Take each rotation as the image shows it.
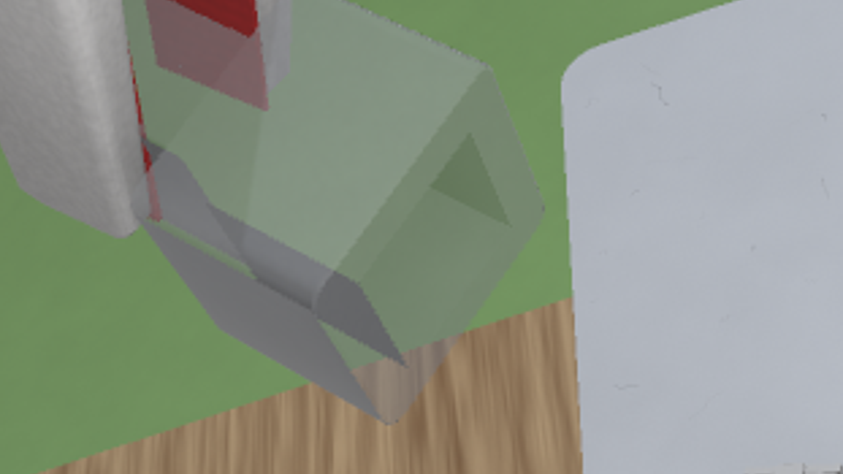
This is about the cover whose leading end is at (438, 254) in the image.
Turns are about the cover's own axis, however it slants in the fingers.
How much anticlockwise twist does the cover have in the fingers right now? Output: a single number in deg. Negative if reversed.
17.9
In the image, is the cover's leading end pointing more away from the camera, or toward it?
toward
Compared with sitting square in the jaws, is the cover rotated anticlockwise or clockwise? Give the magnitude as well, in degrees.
anticlockwise, 17.9 degrees
